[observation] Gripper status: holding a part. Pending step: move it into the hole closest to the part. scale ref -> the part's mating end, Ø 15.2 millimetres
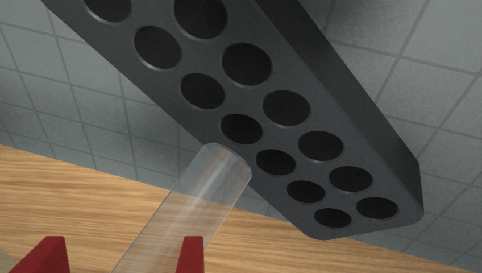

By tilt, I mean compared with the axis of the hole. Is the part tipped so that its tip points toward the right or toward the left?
Its tip points toward the right.
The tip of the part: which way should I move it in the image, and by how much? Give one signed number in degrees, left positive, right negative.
14°
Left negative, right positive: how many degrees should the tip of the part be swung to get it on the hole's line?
-14°
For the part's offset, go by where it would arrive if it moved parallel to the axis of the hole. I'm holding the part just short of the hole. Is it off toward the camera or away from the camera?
It's off away from the camera.
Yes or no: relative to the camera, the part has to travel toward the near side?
Yes
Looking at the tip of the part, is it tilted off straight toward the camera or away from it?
Toward
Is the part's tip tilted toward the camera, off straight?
Yes.
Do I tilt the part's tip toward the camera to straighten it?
No.
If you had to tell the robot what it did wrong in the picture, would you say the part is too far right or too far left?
I'd say it's too far right.
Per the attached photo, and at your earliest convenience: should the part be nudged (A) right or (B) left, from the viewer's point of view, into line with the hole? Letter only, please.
B
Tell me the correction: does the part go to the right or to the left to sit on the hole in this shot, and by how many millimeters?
To the left, 5 millimeters
